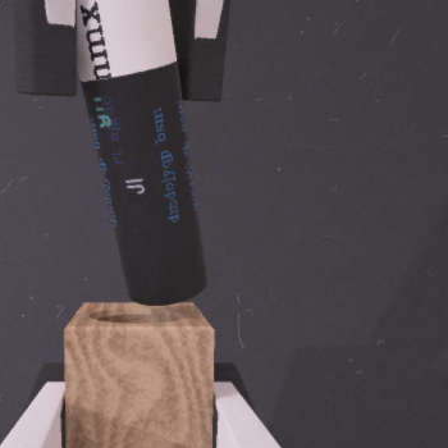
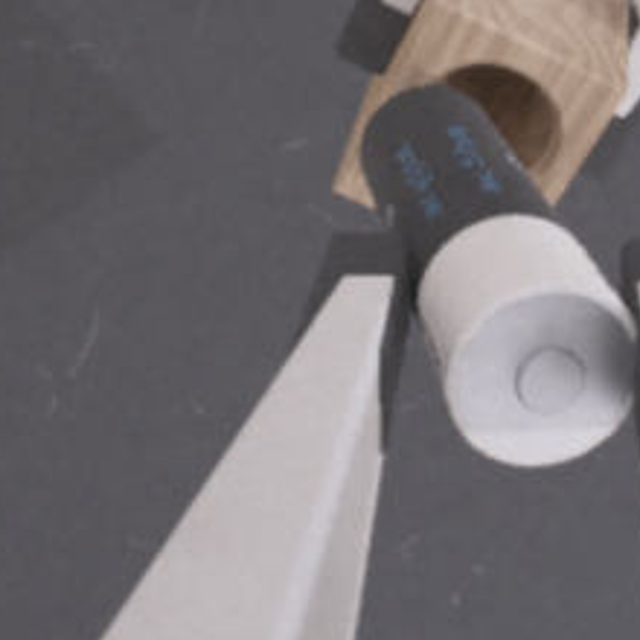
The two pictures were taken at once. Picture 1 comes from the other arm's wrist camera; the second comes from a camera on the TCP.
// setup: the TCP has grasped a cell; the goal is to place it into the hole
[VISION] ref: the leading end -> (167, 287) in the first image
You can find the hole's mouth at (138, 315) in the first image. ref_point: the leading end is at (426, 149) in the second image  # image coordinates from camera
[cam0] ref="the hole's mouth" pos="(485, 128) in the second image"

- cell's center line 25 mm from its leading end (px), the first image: (150, 193)
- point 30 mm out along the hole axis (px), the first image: (138, 193)
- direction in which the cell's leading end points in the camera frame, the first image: [0.19, 0.87, 0.45]
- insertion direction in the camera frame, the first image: [0.00, 0.99, 0.13]
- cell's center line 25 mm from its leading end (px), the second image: (459, 210)
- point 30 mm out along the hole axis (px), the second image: (464, 242)
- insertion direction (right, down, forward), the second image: [0.10, -0.49, 0.87]
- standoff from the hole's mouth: 6.7 mm
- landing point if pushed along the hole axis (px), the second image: (432, 126)
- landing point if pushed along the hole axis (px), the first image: (167, 312)
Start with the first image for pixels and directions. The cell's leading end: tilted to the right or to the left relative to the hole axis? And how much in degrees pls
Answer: 10° right
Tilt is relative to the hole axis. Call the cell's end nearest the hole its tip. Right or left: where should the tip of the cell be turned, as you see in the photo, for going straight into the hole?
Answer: left
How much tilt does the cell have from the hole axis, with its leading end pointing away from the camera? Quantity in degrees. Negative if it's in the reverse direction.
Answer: 20
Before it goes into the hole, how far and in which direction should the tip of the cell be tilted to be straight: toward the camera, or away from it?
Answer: 20° toward the camera
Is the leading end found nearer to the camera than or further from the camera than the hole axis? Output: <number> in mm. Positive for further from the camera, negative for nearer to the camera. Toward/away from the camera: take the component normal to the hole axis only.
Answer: 4.2
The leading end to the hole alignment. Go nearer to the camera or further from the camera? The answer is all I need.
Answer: nearer
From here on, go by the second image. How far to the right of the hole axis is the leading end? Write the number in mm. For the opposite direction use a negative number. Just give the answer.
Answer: -8.3
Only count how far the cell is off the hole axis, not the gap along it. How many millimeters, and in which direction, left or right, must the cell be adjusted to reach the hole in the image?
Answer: 8.3 mm, right
